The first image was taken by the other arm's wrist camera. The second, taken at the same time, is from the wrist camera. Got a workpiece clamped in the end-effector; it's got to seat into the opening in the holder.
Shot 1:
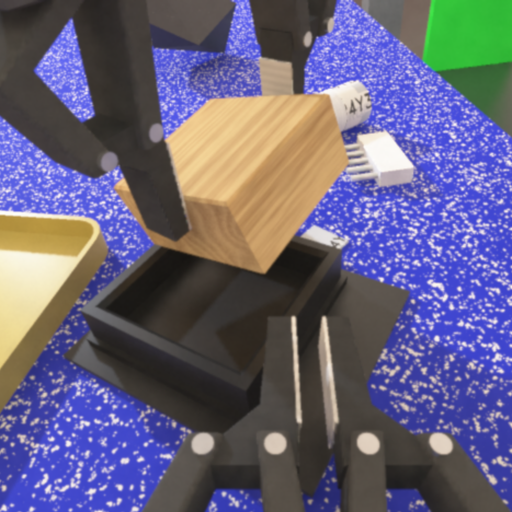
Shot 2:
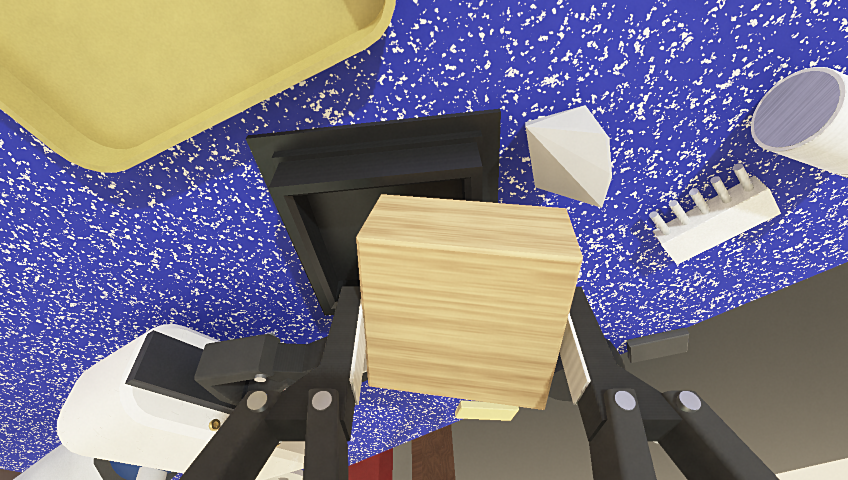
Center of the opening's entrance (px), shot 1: (216, 278)
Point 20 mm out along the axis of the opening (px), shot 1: (207, 235)
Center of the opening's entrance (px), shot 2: (390, 252)
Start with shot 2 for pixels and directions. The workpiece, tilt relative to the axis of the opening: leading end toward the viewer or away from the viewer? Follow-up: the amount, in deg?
Away, 13 degrees
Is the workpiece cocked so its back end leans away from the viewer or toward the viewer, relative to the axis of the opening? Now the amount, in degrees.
Toward, 13 degrees
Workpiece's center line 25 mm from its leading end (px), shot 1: (221, 150)
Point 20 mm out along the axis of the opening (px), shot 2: (389, 294)
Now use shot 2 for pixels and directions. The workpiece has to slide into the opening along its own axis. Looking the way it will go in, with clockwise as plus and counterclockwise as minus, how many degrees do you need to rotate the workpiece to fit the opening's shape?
-6°
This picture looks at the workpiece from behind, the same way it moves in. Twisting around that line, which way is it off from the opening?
Clockwise.
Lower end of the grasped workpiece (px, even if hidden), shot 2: (465, 274)
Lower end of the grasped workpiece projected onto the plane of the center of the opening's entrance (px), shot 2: (461, 245)
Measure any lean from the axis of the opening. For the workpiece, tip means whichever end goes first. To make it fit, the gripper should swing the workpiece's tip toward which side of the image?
Left
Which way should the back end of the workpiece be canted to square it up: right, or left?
It should be canted right.
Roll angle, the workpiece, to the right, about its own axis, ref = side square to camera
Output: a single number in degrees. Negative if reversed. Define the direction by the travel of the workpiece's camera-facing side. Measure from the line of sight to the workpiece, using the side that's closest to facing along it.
-1
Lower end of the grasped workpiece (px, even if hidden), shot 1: (249, 206)
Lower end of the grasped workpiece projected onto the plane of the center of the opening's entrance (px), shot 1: (253, 236)
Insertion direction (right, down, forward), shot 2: [-0.03, -0.69, 0.73]
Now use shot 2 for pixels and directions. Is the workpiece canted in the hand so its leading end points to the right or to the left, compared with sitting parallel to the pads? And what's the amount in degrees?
Right, 9 degrees
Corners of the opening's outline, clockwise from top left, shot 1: (103, 304), (200, 215), (322, 253), (239, 368)
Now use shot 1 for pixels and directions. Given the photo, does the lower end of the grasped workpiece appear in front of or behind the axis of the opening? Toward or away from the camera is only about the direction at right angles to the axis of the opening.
Behind
